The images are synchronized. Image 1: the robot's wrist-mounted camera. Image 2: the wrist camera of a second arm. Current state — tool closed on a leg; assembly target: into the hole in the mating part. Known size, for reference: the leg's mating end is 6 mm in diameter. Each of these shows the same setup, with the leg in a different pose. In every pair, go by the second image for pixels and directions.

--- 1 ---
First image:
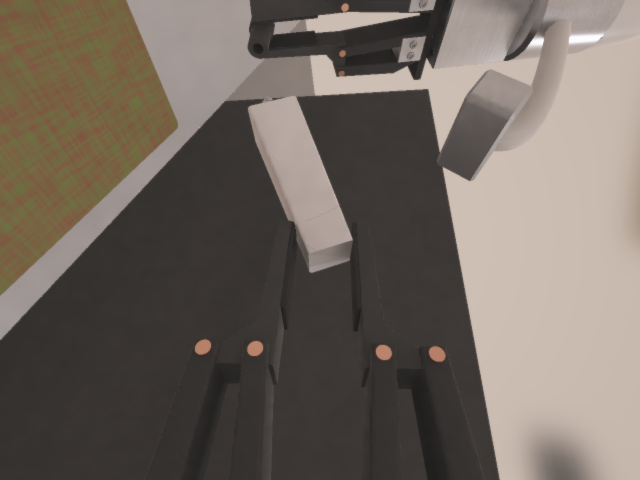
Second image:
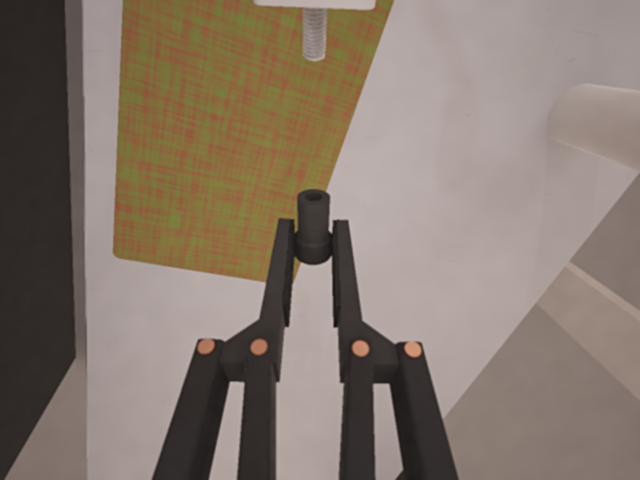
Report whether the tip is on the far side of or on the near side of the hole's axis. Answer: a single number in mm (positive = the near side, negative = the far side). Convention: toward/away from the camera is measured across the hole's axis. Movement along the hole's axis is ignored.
+11.2
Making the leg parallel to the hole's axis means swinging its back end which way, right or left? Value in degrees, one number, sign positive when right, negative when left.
0
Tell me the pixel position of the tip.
[314, 55]
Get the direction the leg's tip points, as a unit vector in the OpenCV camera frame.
[-0.03, 0.54, 0.84]

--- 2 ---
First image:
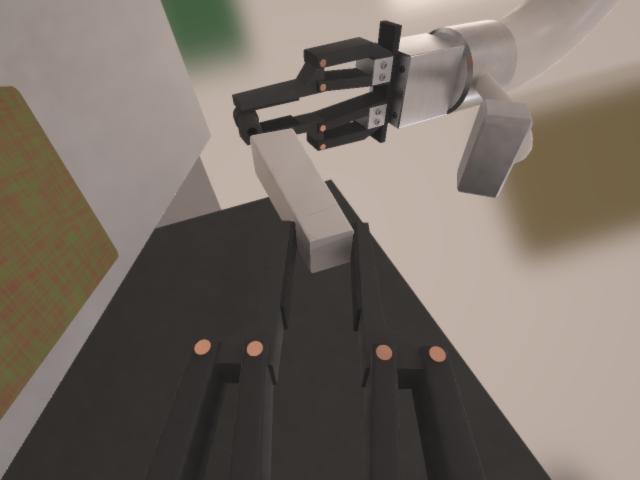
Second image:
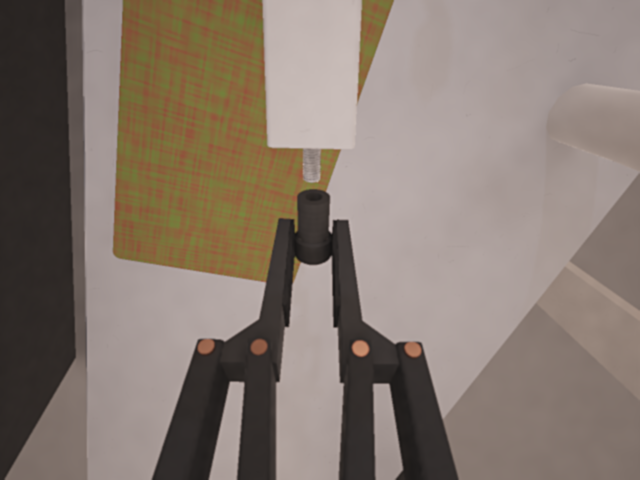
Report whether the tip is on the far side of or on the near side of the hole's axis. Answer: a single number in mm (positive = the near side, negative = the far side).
+6.8
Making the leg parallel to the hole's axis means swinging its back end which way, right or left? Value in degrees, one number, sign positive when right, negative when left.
0
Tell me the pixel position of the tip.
[311, 178]
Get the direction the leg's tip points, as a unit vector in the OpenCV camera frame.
[-0.02, 0.78, 0.62]

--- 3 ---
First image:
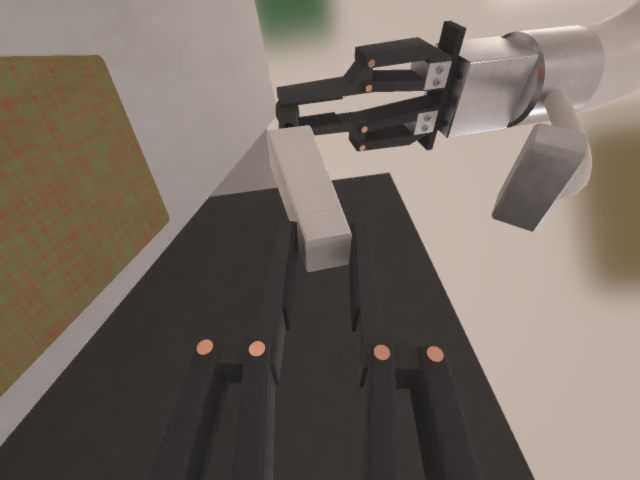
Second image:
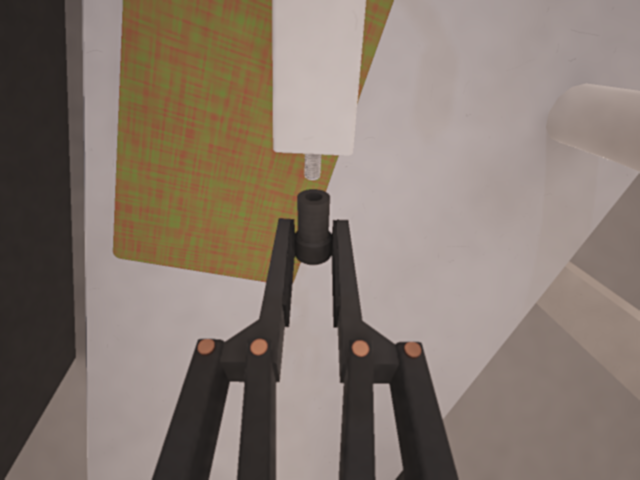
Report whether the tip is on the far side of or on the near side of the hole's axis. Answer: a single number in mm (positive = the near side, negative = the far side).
-2.5
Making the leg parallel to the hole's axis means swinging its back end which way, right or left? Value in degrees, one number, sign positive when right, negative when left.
-2
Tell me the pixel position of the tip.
[312, 175]
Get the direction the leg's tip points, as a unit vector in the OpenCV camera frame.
[-0.05, 0.72, 0.69]

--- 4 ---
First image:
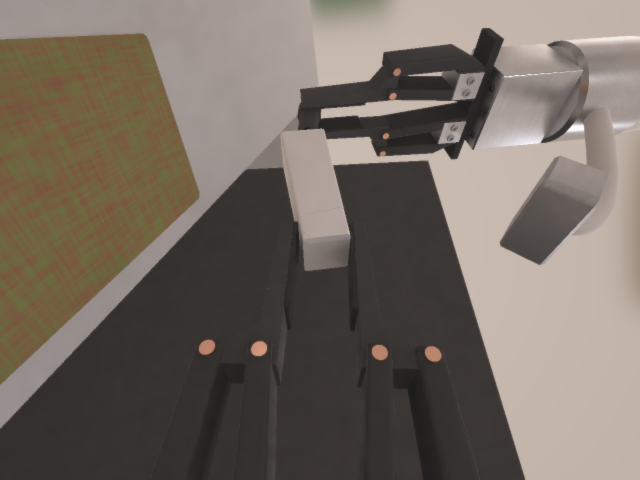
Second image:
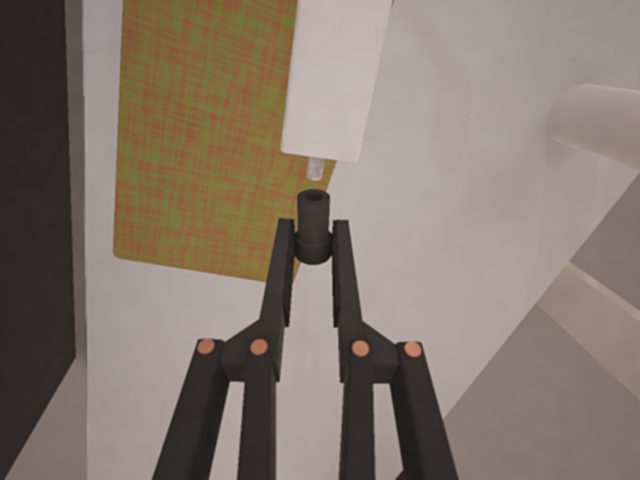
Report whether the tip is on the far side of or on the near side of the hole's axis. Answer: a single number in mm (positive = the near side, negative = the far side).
-4.1
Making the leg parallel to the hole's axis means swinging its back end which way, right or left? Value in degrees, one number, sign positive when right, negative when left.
-7
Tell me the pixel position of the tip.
[314, 176]
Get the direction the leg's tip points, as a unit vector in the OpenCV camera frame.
[-0.15, 0.68, 0.72]

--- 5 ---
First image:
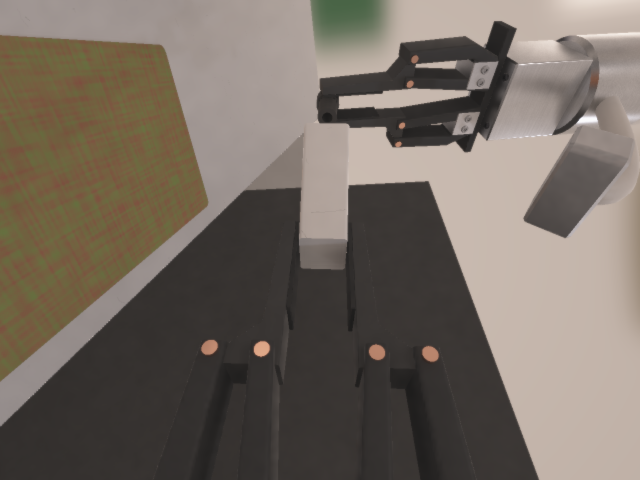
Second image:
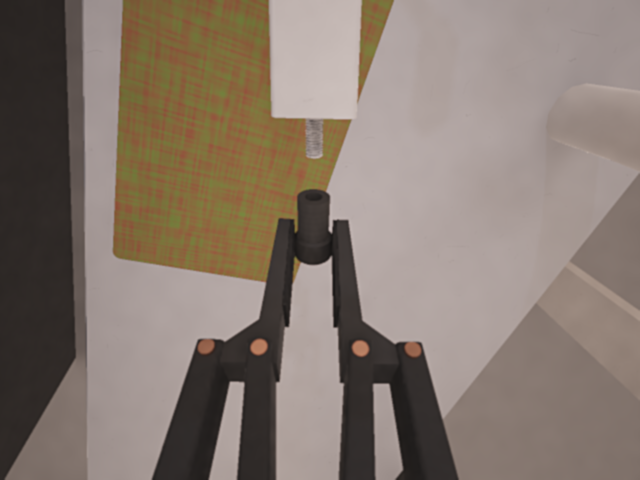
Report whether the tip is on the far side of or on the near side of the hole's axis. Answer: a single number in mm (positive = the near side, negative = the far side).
0.0
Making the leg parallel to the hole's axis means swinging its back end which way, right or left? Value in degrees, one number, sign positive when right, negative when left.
0
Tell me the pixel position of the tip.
[314, 155]
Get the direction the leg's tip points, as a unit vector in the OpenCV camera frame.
[-0.02, 0.81, 0.59]
